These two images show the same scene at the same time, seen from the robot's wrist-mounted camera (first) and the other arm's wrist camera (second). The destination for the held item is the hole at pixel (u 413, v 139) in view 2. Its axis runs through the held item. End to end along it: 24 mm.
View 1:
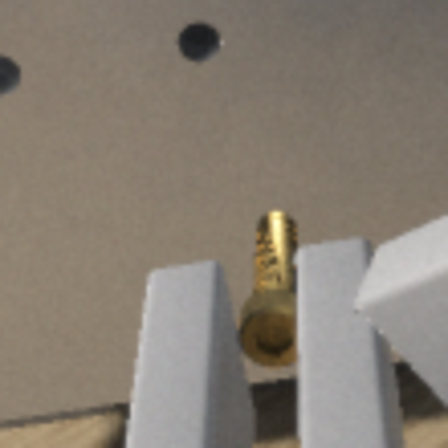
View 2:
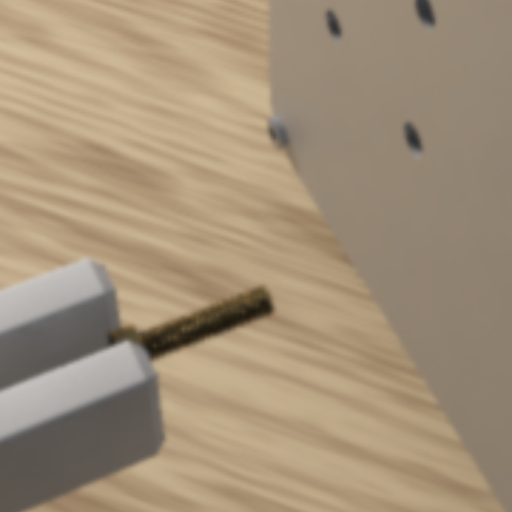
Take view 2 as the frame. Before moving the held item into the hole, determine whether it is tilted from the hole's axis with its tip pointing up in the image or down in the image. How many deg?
0°

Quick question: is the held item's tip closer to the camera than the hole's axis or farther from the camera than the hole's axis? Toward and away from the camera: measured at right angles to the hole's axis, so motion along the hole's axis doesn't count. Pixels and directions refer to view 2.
Farther

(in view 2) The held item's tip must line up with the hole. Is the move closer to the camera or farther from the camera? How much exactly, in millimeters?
Closer, 7.0 mm

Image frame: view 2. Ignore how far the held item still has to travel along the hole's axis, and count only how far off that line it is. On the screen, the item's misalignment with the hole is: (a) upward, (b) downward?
(b) downward

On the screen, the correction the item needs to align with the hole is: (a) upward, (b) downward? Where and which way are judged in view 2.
(a) upward

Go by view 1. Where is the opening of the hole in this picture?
(199, 42)

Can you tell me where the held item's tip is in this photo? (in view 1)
(277, 228)

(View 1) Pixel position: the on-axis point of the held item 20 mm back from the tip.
(274, 317)

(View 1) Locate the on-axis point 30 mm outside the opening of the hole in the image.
(187, 140)

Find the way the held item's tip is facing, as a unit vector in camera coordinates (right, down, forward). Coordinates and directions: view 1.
[0.01, -0.32, 0.95]

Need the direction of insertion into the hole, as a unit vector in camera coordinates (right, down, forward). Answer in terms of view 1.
[0.01, -0.31, 0.95]

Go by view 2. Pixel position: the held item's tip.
(268, 299)

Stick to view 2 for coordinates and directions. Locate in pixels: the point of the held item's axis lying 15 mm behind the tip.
(175, 335)

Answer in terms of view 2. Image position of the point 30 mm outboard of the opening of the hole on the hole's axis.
(232, 206)

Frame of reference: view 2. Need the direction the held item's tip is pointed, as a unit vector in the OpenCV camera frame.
[0.90, -0.30, 0.32]

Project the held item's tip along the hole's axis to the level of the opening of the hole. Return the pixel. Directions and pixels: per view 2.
(432, 234)

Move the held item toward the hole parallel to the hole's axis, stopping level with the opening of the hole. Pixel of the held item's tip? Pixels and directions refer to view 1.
(278, 128)
